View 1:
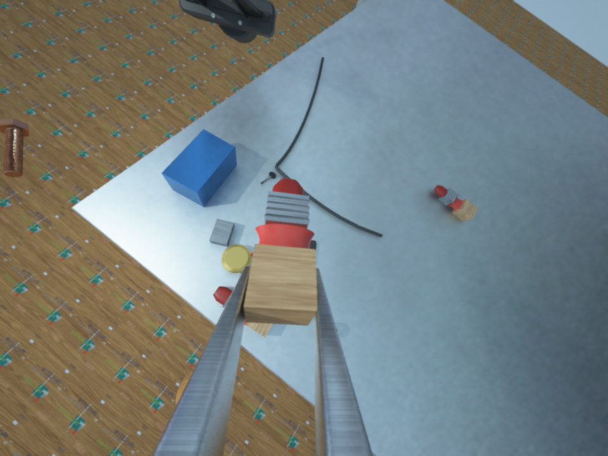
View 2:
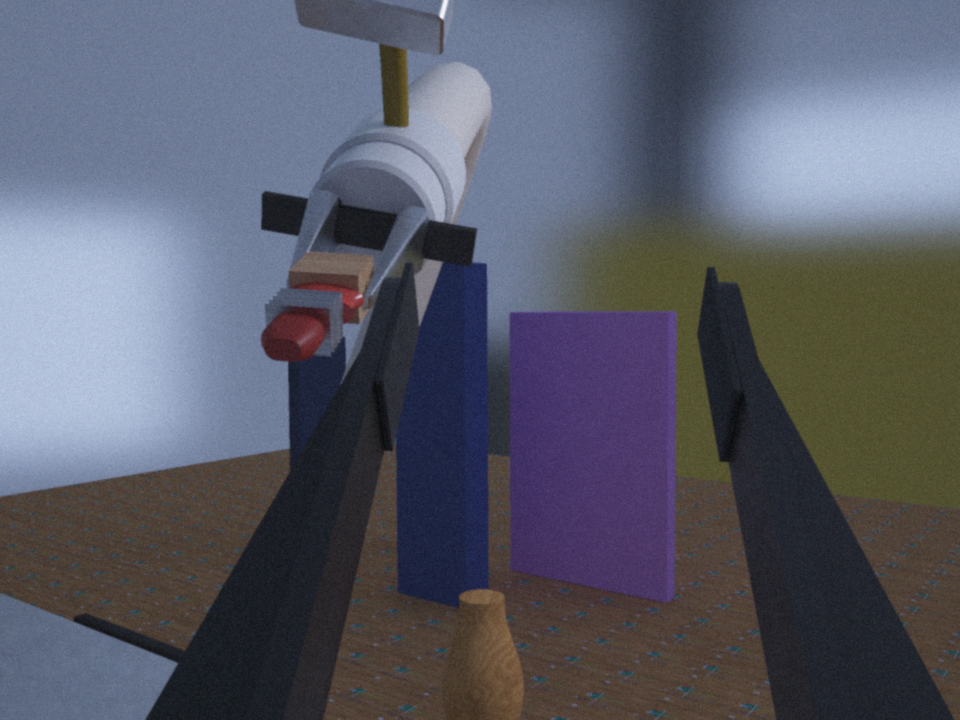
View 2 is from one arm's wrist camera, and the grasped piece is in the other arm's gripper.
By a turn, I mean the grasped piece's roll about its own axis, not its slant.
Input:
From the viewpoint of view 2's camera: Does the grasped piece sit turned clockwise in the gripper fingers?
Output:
no
